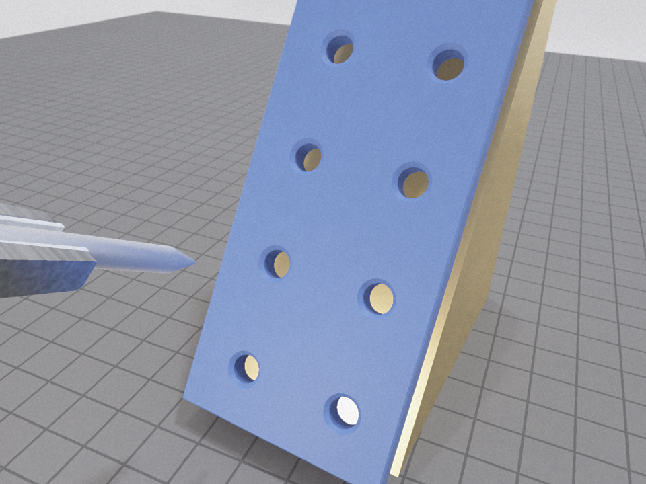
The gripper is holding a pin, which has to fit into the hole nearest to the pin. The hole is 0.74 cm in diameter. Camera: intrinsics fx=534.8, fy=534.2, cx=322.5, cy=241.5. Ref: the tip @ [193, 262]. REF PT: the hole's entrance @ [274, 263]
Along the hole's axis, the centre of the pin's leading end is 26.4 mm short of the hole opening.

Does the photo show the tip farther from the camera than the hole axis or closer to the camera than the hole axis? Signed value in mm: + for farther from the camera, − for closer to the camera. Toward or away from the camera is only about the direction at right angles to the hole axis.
5.0
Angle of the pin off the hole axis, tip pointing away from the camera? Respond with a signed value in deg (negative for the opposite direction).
-1.1
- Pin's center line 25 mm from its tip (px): [101, 253]
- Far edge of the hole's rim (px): [262, 262]
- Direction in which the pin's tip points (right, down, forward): [0.42, 0.10, 0.90]
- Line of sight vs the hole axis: 28.8 degrees
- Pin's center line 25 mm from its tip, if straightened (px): [103, 255]
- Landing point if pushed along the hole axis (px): [257, 267]
